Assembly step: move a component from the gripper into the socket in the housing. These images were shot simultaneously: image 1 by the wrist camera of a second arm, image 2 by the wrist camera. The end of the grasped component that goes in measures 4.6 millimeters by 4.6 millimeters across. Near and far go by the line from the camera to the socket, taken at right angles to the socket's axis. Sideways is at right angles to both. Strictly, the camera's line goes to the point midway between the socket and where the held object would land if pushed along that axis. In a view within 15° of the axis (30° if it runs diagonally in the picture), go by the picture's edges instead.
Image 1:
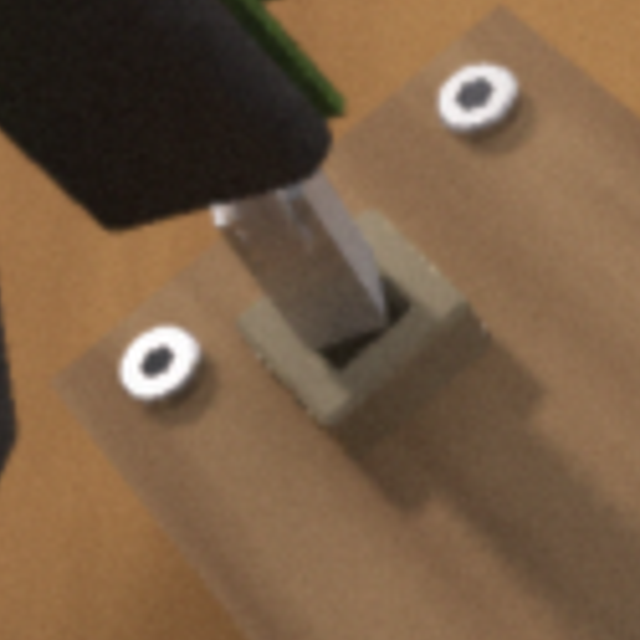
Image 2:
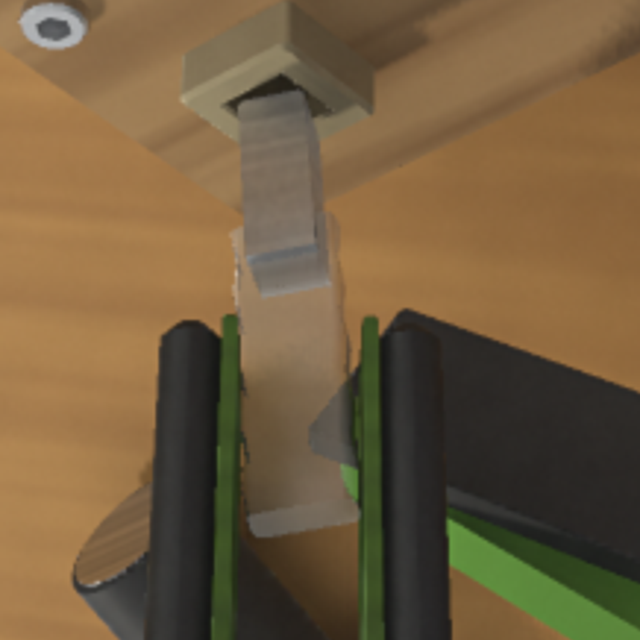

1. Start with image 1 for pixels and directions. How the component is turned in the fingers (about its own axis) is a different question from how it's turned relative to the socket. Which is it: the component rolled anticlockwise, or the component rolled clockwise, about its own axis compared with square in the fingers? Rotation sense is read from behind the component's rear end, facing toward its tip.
anticlockwise
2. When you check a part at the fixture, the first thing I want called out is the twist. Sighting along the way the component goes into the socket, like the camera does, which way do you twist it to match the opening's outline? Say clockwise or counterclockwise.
counterclockwise
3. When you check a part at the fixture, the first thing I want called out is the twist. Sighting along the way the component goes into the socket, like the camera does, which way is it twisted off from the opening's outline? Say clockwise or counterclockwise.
clockwise
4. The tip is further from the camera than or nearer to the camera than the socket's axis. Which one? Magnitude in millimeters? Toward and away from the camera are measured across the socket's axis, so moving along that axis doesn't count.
0.1 mm nearer
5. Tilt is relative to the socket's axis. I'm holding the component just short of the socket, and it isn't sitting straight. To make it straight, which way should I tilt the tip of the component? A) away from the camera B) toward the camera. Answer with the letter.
B
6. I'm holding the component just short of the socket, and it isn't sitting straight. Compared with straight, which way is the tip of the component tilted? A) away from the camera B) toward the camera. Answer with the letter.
A
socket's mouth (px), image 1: (347, 310)
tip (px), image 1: (345, 307)
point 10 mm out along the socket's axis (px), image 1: (270, 203)
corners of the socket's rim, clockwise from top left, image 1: (284, 315), (358, 252), (411, 305), (335, 370)
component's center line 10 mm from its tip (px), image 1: (277, 208)
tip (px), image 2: (278, 113)
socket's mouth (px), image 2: (277, 109)
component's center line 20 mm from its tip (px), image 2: (294, 362)
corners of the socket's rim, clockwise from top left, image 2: (224, 105), (282, 75), (330, 112), (273, 141)
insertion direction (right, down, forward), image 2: [0.02, -0.69, 0.72]
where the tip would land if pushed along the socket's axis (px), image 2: (278, 109)
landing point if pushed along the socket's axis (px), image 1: (347, 311)
